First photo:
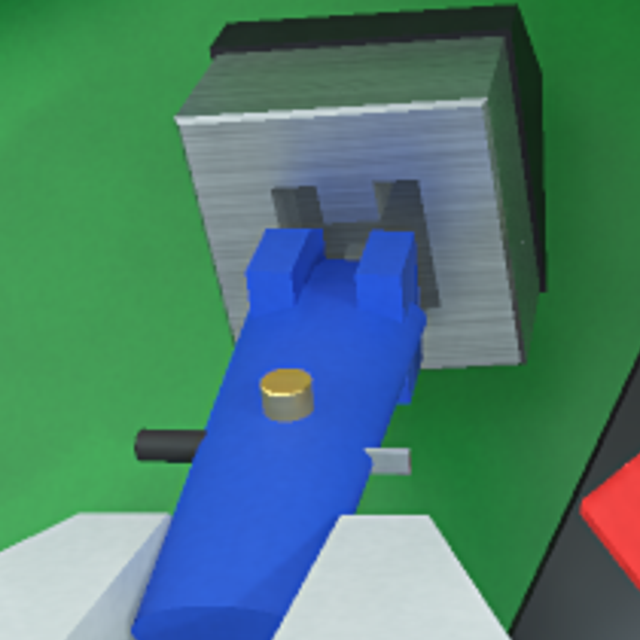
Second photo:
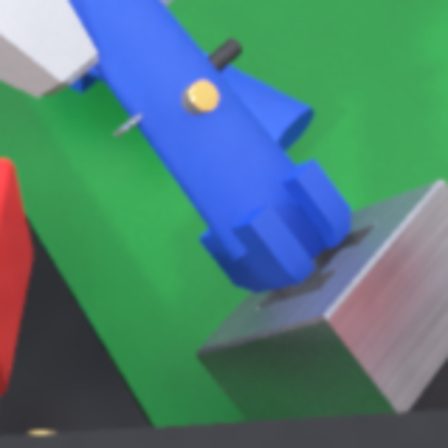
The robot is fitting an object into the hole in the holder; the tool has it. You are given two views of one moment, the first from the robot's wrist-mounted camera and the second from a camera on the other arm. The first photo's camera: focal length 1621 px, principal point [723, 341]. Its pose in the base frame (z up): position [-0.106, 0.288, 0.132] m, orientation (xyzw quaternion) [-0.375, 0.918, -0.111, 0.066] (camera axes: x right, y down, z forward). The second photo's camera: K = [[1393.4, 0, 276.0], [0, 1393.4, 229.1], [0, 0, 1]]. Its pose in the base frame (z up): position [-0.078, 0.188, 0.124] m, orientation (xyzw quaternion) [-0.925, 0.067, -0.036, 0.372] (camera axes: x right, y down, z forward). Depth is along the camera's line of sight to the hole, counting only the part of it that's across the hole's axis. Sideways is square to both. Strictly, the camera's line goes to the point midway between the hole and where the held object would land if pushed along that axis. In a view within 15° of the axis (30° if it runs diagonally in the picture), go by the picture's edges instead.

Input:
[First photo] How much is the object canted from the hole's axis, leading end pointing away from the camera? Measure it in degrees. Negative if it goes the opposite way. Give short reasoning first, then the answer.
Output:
If it were straight, the object would be seen about 32° from end-on
It's seen about 32° from end-on
Its rear end leans 32 - 32 = 0°
=> 0
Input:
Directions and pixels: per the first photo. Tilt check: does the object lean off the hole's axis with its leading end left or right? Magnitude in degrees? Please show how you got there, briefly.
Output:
Leading end at [351, 280]
30 mm back along its center line: [259, 528]
If it were straight, that would be at [259, 528]
The difference has a component of 0.0 px right
At about 17.26 px/mm, that's 0.0 / 17.26 = 0.0 mm
Its rear end leans asin(0.0 / 30) = 0° that way
=> 0 degrees
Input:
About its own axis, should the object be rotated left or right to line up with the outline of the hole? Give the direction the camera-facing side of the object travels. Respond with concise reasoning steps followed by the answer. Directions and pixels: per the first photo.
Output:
Across its leading end, its midline runs from [293, 279] to [409, 282]
Matched to the hole, that would run from [294, 284] to [408, 277]
So it's rolled about 6° right
=> Left
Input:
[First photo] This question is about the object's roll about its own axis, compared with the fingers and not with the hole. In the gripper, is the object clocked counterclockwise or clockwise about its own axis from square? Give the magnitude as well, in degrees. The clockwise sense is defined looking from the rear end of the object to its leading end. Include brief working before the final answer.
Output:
Across its leading end, its midline runs from [293, 279] to [409, 282]
Square in the fingers, that would run from [293, 280] to [409, 281]
So it's rolled about 1° clockwise
=> 1 degree clockwise
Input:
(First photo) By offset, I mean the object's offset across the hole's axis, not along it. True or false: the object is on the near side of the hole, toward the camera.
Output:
False
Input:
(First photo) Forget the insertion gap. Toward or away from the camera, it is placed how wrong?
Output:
Too far away from the camera
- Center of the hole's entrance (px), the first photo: [357, 249]
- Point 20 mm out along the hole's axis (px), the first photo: [301, 397]
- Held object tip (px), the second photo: [303, 262]
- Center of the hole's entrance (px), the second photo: [315, 266]
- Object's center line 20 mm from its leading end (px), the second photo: [188, 111]
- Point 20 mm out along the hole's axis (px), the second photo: [199, 113]
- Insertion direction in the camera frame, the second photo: [0.59, 0.77, 0.23]
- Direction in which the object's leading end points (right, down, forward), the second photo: [0.59, 0.77, 0.23]
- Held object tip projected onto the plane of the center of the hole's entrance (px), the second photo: [306, 266]
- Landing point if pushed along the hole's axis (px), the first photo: [353, 276]
